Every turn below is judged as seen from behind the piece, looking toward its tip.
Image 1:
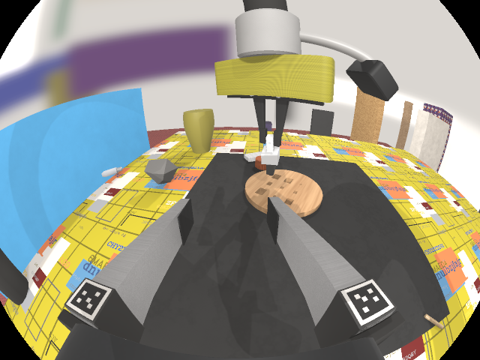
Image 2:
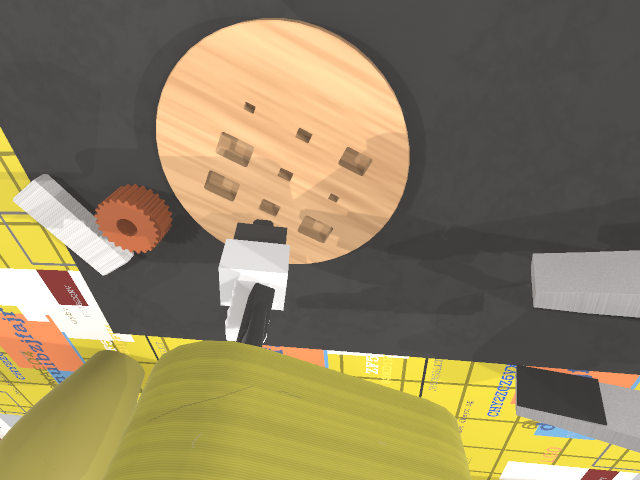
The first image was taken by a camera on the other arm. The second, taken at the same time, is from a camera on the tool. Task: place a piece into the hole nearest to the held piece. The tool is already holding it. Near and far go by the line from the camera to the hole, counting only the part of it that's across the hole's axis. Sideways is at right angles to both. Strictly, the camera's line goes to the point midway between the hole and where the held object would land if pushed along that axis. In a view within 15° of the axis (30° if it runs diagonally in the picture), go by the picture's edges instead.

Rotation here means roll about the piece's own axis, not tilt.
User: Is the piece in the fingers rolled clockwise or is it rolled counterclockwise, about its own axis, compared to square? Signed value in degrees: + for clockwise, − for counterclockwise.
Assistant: -17

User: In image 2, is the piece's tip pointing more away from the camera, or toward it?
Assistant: away
